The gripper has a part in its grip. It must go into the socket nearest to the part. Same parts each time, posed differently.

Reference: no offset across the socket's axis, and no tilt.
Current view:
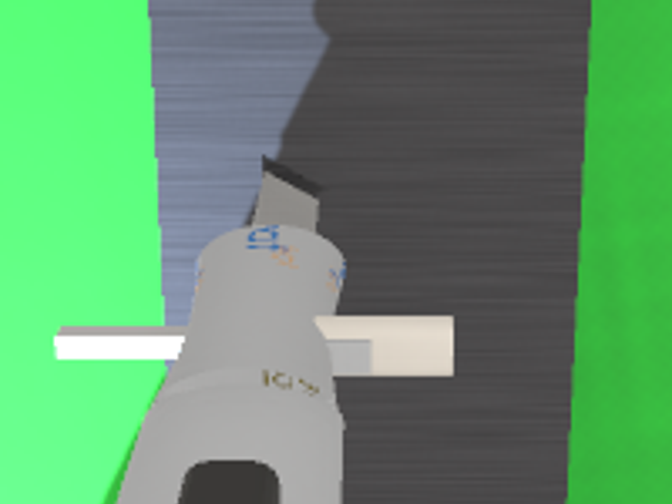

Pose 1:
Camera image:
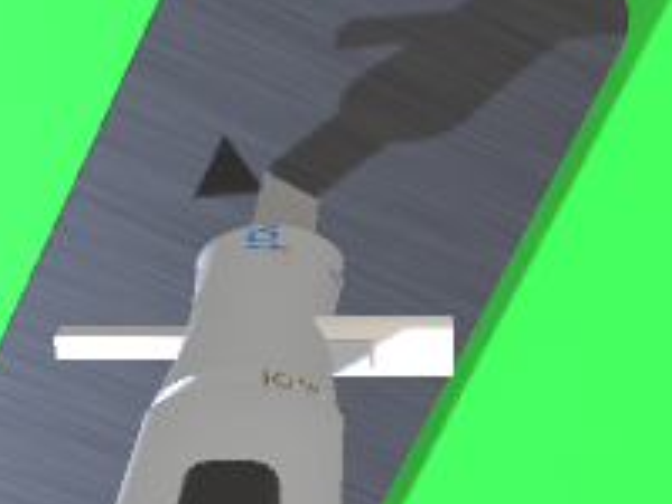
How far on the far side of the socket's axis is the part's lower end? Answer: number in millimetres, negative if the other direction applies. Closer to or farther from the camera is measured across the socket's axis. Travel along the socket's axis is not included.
3.1
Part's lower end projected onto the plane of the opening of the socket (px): (283,197)

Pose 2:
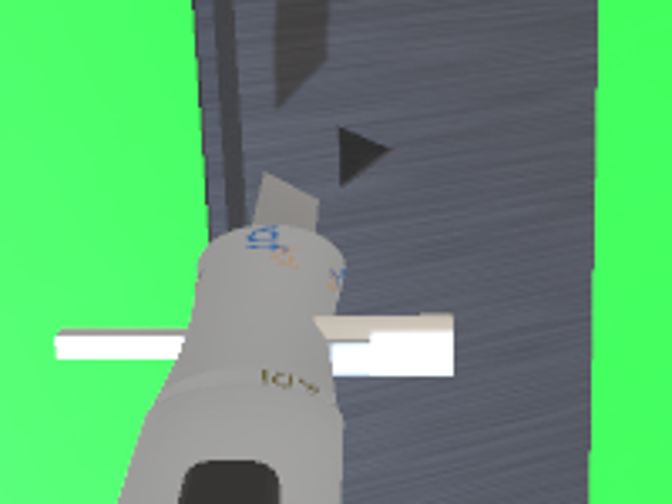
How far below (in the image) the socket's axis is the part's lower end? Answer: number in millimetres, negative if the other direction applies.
0.3
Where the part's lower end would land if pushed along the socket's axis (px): (253,169)

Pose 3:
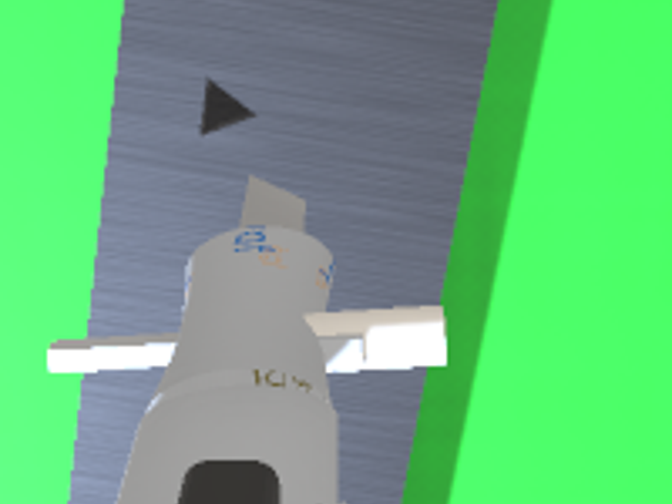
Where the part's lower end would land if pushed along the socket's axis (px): (286,122)
